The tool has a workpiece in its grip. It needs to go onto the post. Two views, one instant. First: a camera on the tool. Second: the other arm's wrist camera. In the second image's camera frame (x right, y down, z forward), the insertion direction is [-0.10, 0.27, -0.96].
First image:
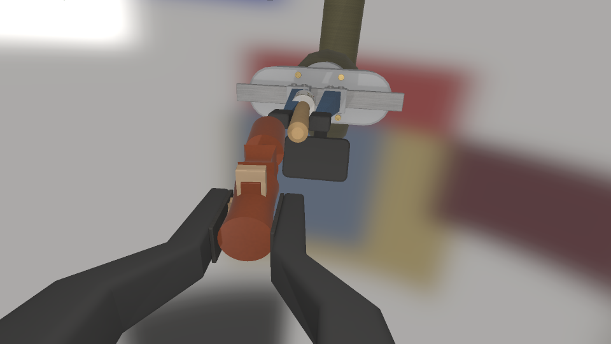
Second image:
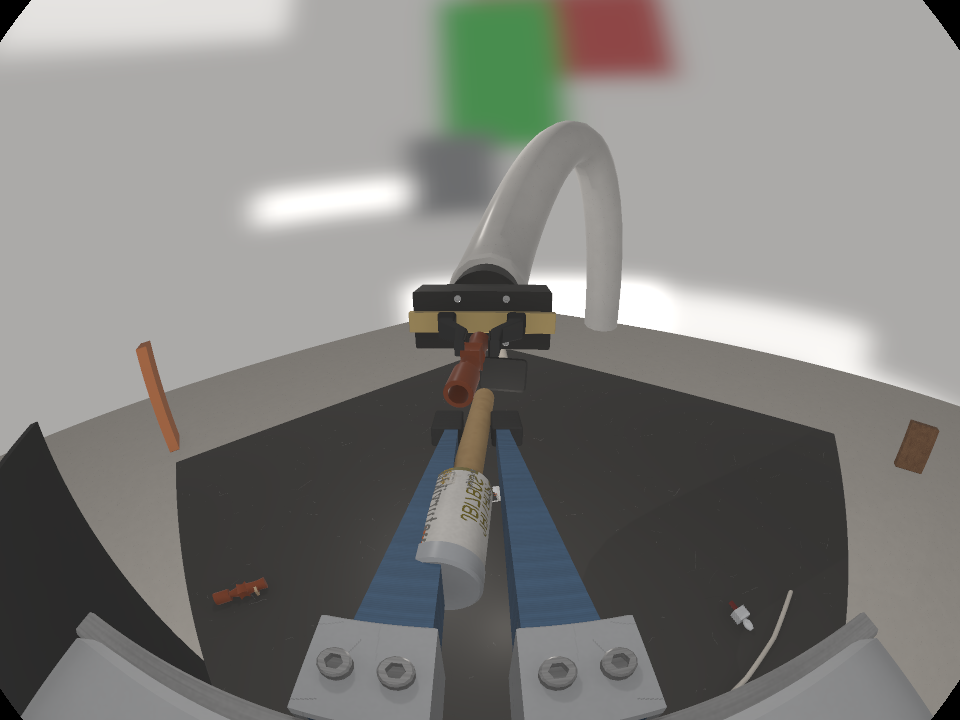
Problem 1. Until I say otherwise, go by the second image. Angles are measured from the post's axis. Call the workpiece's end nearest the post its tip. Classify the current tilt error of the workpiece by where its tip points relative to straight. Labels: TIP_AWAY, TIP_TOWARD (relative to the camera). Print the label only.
TIP_AWAY
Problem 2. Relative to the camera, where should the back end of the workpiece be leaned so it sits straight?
Away from the camera
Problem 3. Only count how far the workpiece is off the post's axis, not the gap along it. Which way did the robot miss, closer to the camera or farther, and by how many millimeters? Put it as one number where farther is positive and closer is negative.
+3.6 mm
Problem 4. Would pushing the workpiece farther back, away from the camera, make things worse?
Yes
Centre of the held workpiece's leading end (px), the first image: (268, 132)
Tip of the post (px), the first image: (297, 133)
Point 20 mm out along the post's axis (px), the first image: (294, 146)
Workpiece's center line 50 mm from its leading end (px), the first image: (254, 201)
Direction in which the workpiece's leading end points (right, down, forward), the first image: [-0.02, -0.48, 0.88]
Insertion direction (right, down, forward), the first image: [0.02, -0.33, 0.94]
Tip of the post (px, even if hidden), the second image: (484, 396)
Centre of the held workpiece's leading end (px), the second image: (458, 394)
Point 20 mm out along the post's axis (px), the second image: (487, 381)
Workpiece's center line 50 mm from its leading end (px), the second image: (475, 351)
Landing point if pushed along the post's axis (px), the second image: (457, 395)
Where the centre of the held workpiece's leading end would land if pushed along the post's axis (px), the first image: (268, 131)
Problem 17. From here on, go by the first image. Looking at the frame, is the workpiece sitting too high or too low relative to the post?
Too high
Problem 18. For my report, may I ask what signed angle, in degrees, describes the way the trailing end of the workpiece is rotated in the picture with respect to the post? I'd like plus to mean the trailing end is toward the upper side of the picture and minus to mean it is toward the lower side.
-8.9°
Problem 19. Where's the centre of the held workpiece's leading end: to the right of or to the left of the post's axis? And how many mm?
Left, 11.6 mm
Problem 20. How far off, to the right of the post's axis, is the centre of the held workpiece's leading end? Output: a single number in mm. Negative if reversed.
-11.6
